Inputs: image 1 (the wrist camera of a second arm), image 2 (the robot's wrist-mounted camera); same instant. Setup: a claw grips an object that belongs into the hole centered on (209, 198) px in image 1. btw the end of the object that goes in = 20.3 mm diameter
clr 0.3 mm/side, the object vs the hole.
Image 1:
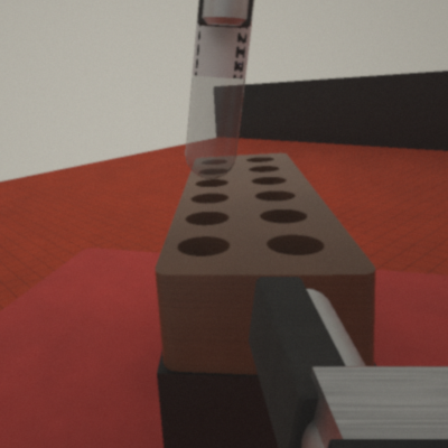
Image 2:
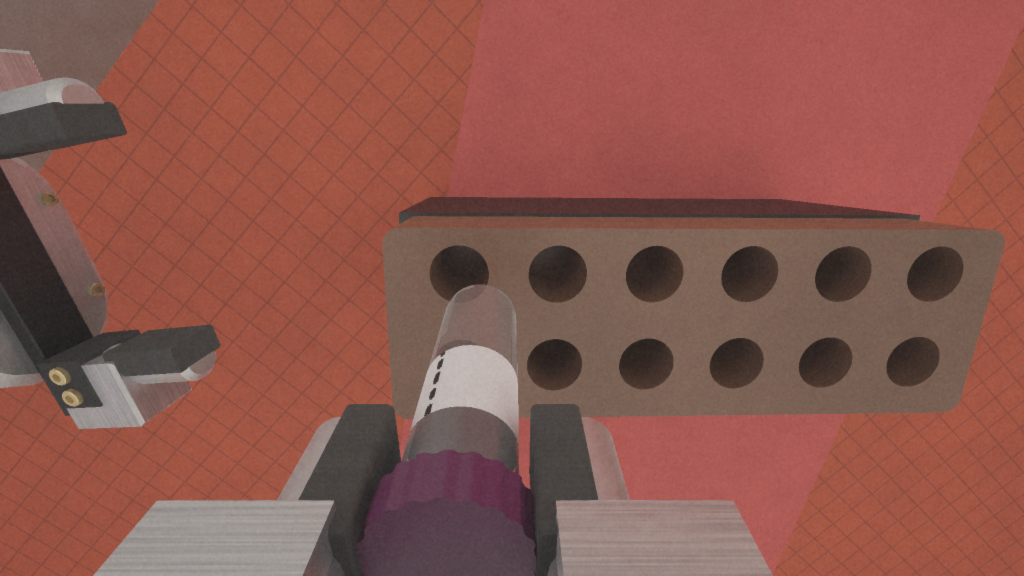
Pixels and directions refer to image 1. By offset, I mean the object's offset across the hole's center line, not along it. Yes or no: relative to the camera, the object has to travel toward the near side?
No

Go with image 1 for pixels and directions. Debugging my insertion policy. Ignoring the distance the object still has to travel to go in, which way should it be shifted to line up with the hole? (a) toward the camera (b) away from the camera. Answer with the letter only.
b

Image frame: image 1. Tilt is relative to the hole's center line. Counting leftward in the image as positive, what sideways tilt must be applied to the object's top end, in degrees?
9°

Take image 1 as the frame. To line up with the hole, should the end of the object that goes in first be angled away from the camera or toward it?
toward
